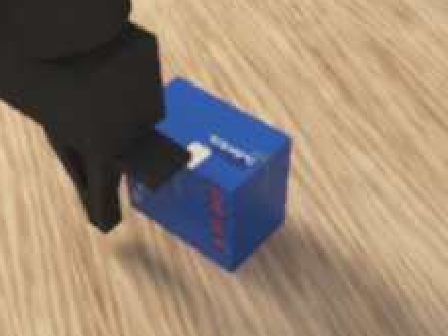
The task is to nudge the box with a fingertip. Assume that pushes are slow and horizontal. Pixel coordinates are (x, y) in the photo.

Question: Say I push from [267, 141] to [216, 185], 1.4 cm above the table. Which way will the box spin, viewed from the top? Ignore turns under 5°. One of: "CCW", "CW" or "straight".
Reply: straight
